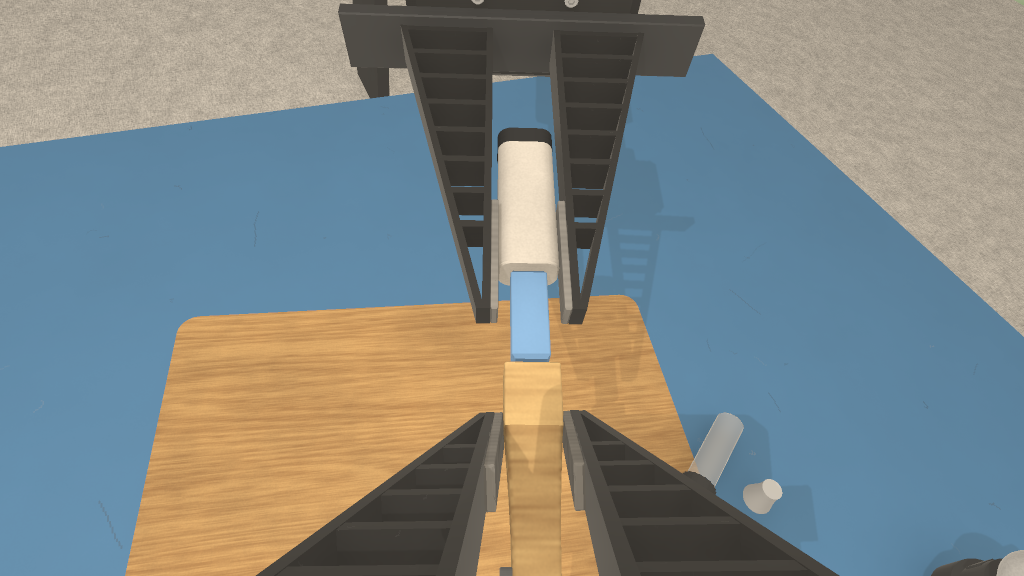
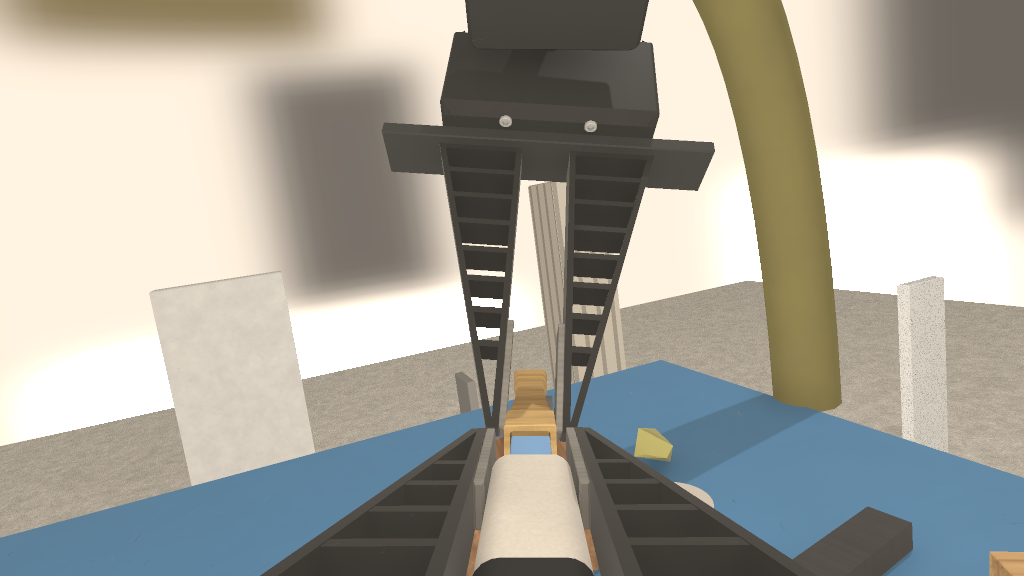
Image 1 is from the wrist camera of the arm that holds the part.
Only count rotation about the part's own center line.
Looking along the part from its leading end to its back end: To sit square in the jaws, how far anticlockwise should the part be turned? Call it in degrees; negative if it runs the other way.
-5
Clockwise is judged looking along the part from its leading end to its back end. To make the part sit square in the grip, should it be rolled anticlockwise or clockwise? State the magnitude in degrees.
clockwise, 5°
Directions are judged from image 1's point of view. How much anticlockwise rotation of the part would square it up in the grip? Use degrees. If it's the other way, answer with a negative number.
5
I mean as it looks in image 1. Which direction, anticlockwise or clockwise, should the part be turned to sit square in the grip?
anticlockwise
